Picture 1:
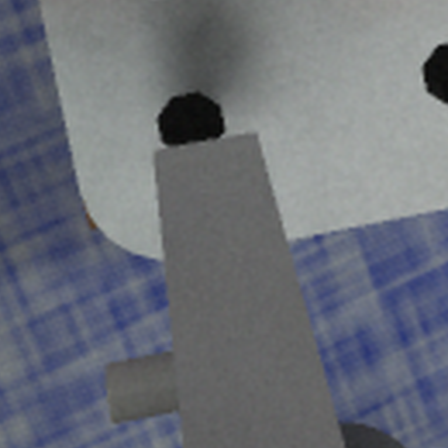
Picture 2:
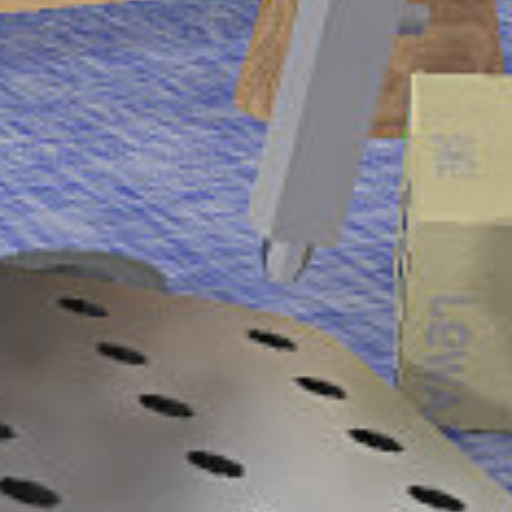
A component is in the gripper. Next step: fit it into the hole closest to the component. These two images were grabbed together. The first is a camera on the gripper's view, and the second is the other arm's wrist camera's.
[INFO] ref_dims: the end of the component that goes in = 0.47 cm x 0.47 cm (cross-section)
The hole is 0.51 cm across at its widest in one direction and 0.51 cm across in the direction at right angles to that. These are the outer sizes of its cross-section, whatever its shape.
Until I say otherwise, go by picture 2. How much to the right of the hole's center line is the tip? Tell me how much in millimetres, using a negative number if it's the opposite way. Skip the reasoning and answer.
-1.2

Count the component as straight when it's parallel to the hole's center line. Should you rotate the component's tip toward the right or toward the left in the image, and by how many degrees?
Toward the left, 4°

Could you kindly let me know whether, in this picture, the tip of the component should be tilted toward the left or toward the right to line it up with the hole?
The tip should be tilted toward the left.

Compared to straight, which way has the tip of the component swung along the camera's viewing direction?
Away from the camera

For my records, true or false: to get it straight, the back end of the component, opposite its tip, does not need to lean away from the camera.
False
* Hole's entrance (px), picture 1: x=191, y=124
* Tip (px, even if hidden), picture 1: x=206, y=162
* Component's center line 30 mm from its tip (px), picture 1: x=247, y=380
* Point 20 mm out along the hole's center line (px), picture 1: x=189, y=246
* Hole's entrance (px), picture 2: x=272, y=340
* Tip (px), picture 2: x=279, y=279
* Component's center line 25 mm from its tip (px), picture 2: x=340, y=45
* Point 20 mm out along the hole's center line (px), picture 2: x=332, y=159
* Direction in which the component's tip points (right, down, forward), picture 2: [-0.15, 0.91, 0.38]
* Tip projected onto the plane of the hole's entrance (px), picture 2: x=260, y=337
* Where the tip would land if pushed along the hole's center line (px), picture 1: x=206, y=126
